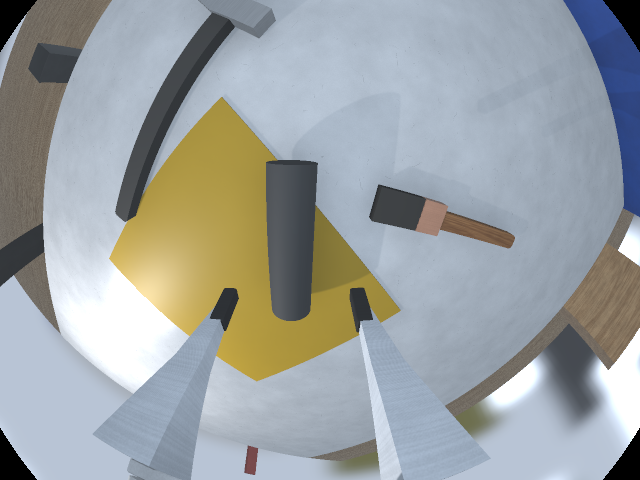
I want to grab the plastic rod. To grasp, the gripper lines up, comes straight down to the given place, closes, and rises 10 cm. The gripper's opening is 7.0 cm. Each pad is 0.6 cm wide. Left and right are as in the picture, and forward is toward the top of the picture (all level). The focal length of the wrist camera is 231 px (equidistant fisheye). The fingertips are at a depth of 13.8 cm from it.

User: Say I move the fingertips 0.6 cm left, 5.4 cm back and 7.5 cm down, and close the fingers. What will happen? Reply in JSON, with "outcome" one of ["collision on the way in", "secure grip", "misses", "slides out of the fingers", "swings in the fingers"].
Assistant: {"outcome": "secure grip"}

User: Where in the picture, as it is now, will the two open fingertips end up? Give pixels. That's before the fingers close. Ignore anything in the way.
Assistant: (261, 290) and (329, 290)

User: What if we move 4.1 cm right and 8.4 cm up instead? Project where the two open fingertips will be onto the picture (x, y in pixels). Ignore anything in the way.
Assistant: (294, 433) and (469, 405)

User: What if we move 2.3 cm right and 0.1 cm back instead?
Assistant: (272, 295) and (384, 293)
